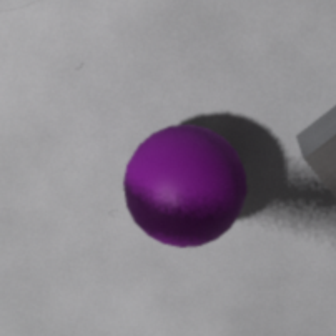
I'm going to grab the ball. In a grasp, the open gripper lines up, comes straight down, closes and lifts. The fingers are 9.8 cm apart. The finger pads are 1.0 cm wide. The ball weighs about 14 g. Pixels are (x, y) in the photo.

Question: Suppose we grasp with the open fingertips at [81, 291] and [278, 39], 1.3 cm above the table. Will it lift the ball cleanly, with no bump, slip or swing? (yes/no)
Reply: yes
